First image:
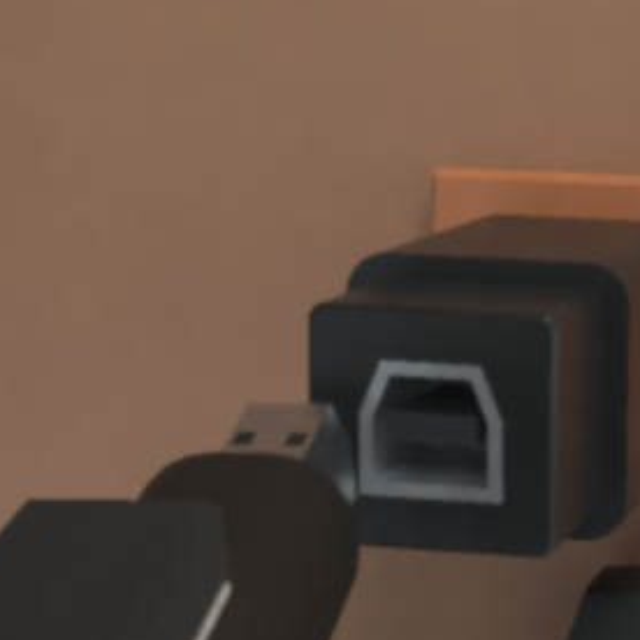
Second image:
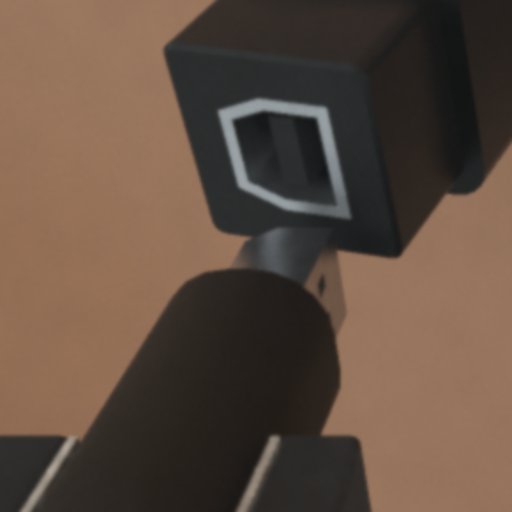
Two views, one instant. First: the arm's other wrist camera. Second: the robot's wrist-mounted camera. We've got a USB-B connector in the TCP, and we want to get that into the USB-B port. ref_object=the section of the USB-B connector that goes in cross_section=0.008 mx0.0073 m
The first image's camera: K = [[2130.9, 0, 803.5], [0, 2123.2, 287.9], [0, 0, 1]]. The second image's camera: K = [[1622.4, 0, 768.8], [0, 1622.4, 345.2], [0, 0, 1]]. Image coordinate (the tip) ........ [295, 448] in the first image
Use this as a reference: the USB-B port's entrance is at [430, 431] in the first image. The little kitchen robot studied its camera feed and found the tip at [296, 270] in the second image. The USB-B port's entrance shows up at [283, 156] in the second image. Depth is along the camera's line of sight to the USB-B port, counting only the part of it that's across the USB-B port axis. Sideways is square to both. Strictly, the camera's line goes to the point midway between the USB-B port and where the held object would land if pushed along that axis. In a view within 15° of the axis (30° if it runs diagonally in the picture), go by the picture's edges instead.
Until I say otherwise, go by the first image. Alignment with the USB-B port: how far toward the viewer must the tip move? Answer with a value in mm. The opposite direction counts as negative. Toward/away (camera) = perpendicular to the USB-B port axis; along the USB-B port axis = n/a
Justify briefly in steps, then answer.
The first image: tip at [295, 448], USB-B port at [430, 431]
The second image: tip at [296, 270], USB-B port at [283, 156]
Let g be the gap along the axis, d the offset away from the first image's camera, and s the offset downward in the first image
s ≈ -3.7 mm
In the first image it looks 8.4 mm out along the axis: 0.38 g + 0.93 d + 0.03 s = 8.4
In the second image it looks 6.4 mm out along the axis: 0.71 g + 0.18 d - 0.68 s = 6.4
Solving: g = 3.5 mm, d = 7.7 mm
=> +7.7
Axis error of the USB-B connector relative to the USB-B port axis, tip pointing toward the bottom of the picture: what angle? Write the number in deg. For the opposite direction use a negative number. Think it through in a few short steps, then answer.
Tip at [295, 448]
10 mm back along its center line: [258, 518]
If it were straight, that would be at [235, 480]
The difference has a component of 44.8 px toward the bottom of the picture
At about 15.35 px/mm, that's 44.8 / 15.35 = 2.9 mm
Its rear end leans asin(2.9 / 10) = 17° that way, so its tip points toward the top of the picture
=> -17
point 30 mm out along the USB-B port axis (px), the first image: [257, 537]
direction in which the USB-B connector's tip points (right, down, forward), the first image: [0.02, -0.39, 0.92]
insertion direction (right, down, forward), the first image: [0.15, -0.14, 0.98]
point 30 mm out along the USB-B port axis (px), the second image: [67, 398]
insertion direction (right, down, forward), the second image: [0.26, -0.62, 0.74]
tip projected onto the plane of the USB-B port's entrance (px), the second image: [316, 245]
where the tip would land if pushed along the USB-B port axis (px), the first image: [314, 438]
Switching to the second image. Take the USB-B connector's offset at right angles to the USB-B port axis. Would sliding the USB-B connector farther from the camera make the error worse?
Yes
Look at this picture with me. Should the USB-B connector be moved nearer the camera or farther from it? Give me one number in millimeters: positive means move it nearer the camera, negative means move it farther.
+5.7 mm
